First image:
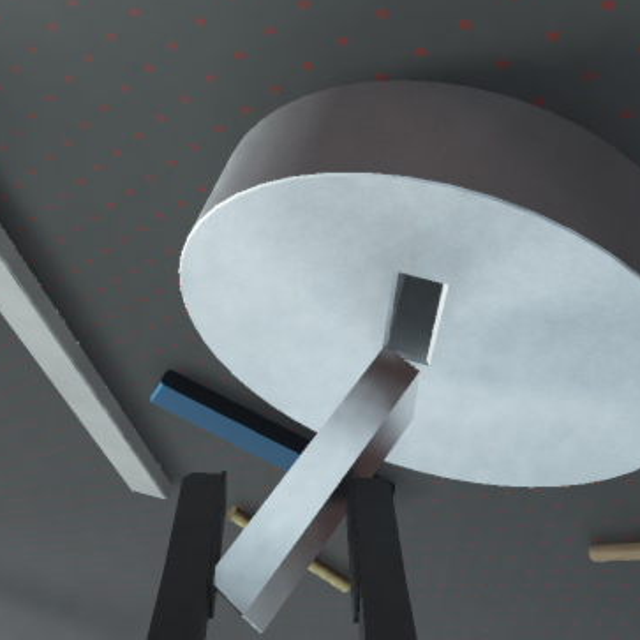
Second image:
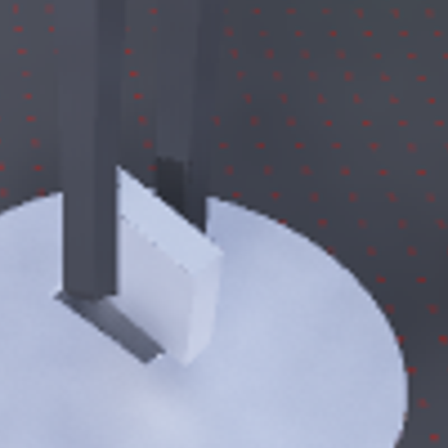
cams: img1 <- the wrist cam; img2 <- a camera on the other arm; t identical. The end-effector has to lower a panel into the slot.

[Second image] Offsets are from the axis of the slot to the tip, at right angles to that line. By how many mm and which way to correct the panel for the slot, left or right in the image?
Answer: 7.2 mm left

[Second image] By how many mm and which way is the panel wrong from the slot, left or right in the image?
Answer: 7.2 mm right

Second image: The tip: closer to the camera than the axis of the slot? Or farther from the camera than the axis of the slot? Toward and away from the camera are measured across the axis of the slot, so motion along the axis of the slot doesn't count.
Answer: Closer

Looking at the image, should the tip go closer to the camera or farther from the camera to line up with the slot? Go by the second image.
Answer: Farther

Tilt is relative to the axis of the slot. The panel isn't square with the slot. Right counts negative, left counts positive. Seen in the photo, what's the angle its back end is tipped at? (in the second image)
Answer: 4°

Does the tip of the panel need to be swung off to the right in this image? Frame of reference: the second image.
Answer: No.

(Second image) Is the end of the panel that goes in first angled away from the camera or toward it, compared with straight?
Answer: away

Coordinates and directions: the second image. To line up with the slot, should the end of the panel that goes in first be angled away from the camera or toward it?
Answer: toward

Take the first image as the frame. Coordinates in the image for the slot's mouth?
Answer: (412, 321)

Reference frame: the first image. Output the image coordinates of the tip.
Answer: (400, 383)

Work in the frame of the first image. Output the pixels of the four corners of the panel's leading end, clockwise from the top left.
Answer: (385, 344), (420, 370), (414, 417), (383, 394)

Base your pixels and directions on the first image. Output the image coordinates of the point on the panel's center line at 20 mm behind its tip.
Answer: (329, 480)

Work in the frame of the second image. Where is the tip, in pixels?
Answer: (150, 314)

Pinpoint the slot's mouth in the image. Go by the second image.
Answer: (111, 317)

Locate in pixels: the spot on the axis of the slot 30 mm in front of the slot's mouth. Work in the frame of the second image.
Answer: (135, 204)

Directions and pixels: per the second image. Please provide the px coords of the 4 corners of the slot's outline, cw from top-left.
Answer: (53, 293), (78, 276), (171, 343), (145, 361)

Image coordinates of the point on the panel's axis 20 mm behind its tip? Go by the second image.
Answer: (153, 273)

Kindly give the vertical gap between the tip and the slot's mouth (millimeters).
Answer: 7.3

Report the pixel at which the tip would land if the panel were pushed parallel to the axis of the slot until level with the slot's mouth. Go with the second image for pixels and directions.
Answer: (144, 340)

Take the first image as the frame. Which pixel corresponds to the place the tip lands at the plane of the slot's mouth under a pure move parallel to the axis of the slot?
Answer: (409, 346)

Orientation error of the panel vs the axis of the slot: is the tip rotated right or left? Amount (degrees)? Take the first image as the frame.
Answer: 22 degrees right

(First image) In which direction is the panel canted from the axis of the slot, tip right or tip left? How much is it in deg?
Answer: 22 degrees right

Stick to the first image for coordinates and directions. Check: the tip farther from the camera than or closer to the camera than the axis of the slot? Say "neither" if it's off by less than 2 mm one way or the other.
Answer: Farther
